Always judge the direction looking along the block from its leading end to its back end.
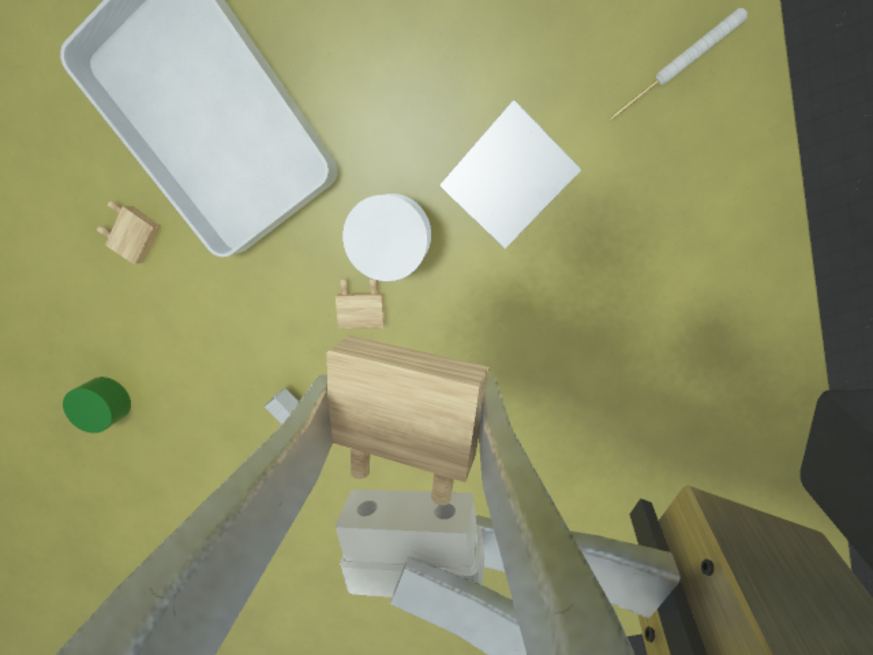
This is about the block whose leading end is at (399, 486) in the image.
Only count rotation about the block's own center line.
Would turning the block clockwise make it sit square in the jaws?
yes
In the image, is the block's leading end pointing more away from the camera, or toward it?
away
